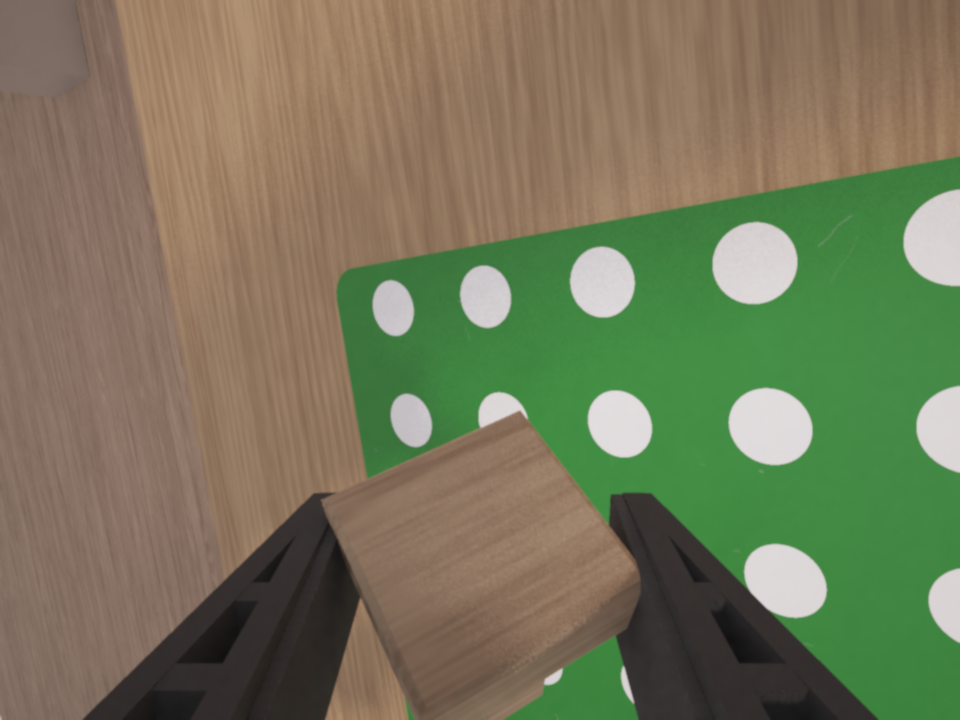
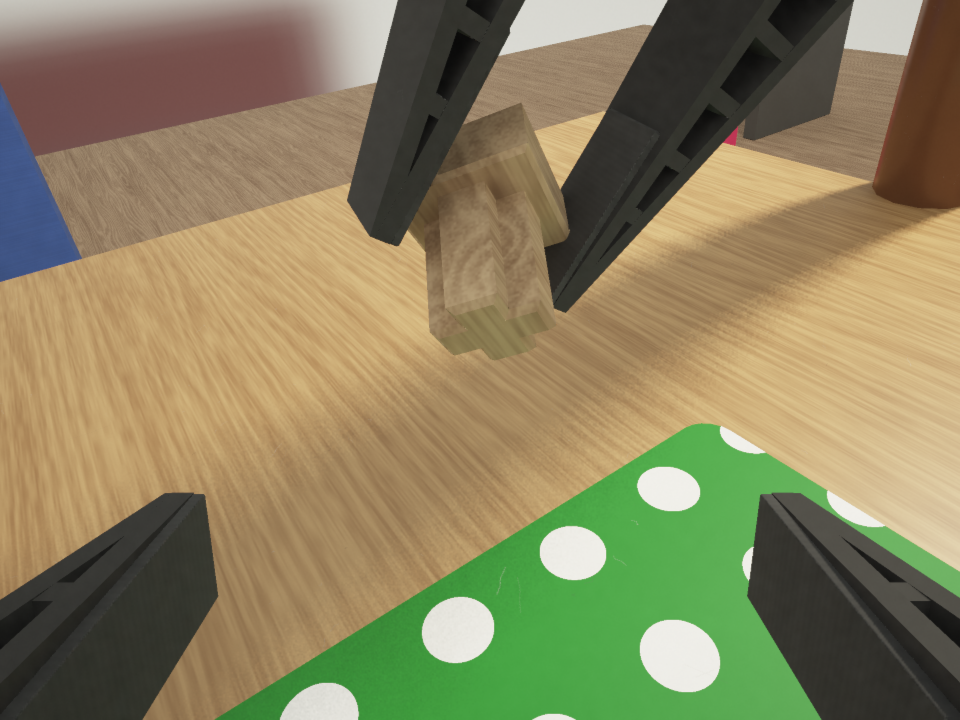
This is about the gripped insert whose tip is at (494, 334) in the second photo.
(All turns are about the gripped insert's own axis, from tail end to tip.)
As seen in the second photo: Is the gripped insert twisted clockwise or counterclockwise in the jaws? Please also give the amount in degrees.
Clockwise, 29 degrees
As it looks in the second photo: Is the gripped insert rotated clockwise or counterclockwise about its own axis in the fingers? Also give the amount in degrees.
Clockwise, 29 degrees
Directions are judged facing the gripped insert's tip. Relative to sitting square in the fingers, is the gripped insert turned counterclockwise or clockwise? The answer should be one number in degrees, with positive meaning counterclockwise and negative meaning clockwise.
-29
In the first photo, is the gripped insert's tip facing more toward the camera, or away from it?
Away
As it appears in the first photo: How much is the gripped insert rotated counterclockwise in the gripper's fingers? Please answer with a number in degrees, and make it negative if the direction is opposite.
29
